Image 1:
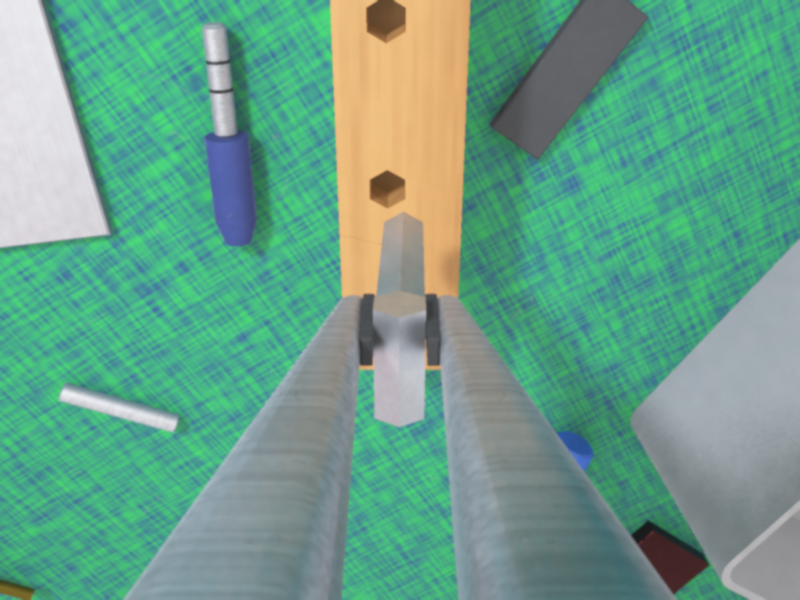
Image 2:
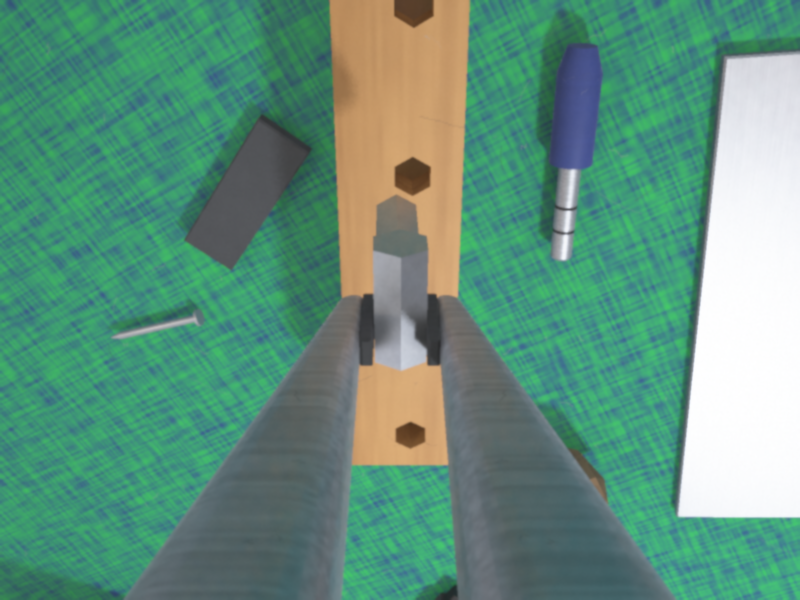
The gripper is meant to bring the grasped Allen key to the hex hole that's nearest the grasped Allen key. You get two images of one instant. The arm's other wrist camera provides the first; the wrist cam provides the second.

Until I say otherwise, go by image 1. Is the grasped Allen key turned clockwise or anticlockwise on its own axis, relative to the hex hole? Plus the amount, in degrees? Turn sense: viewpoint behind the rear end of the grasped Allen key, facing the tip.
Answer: 0°
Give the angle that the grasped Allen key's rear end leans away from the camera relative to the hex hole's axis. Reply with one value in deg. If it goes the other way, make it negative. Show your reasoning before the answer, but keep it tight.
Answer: Tip at (403, 231)
50 mm back along its center line: (399, 340)
If it were straight, that would be at (404, 352)
The difference has a component of 11.1 px nearer to the camera
At about 5.16 px/mm, that's 11.1 / 5.16 = 2.2 mm
Its rear end leans asin(2.2 / 50) = 3° that way, so its tip points further from the camera
=> -3
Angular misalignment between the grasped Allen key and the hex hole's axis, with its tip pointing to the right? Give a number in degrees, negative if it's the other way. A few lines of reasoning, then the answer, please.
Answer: Tip at (403, 231)
50 mm back along its center line: (399, 340)
If it were straight, that would be at (404, 352)
The difference has a component of 5.8 px to the left
At about 6.06 px/mm, that's 5.8 / 6.06 = 1.0 mm
Its rear end leans asin(1.0 / 50) = 1° that way, so its tip points to the right
=> 1
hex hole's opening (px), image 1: (387, 189)
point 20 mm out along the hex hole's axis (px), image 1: (386, 220)
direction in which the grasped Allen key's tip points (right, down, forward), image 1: [0.02, -0.44, 0.90]
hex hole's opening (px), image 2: (412, 176)
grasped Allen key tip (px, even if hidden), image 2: (396, 214)
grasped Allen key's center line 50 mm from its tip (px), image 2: (400, 341)
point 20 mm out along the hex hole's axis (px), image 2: (413, 206)
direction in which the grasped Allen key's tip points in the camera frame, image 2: [-0.02, -0.51, 0.86]
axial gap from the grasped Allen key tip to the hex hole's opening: 25.7 mm
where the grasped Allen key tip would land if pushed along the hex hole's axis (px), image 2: (396, 175)
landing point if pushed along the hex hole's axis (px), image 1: (403, 191)
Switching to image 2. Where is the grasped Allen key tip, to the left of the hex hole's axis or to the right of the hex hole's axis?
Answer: left
